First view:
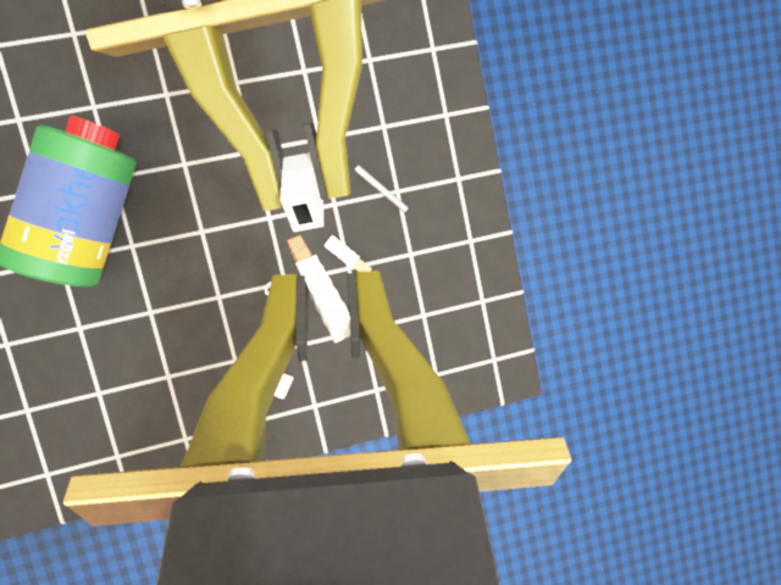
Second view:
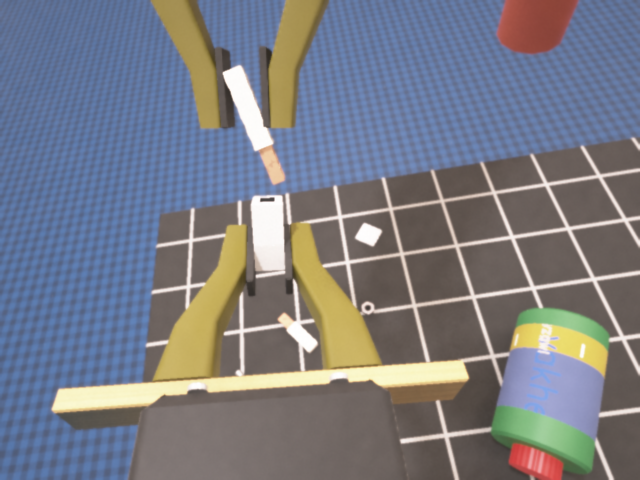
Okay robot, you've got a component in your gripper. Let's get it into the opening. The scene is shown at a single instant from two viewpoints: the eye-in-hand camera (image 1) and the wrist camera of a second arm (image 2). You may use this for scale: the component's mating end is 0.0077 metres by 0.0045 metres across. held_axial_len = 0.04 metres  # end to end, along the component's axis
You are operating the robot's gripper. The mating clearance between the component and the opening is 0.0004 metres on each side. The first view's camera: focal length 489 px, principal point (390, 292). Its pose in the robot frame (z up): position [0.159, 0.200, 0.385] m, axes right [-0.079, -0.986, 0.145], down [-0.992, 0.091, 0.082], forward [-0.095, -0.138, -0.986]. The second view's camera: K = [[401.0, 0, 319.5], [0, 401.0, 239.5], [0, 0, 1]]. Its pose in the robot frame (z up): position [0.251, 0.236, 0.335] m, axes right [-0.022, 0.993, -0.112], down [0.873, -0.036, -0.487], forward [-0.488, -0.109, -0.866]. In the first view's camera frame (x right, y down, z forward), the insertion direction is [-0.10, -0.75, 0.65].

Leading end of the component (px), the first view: (296, 246)
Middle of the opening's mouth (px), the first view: (302, 214)
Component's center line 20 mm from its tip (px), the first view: (317, 284)
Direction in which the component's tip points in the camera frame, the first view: [-0.44, -0.64, 0.64]
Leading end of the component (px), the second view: (279, 180)
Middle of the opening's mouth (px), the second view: (267, 199)
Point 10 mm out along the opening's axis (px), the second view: (265, 170)
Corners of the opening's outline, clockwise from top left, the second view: (260, 197), (275, 197), (274, 201), (259, 202)
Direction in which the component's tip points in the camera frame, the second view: [0.35, 0.88, 0.32]
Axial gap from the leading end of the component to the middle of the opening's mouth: 5.2 mm
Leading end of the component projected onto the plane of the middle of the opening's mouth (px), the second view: (279, 194)
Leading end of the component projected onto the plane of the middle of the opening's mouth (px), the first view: (297, 235)

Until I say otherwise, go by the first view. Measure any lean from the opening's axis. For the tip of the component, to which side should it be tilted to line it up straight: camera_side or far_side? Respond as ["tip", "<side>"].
["tip", "camera_side"]

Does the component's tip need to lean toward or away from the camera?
It needs to lean toward the camera.

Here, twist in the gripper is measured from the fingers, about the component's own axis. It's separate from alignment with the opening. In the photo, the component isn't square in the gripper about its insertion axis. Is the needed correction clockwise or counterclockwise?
Clockwise

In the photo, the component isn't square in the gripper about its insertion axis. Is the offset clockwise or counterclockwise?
Counterclockwise

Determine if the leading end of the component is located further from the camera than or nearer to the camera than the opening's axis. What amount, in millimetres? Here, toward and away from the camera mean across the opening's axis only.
Further, 9.3 mm

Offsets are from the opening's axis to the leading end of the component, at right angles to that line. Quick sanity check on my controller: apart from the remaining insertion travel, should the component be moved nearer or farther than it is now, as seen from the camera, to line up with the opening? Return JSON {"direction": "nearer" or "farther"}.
{"direction": "nearer"}

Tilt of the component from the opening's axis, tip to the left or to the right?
Left

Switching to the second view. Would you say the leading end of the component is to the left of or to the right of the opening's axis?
Right

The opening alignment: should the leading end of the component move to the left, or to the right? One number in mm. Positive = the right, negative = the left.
-4.5
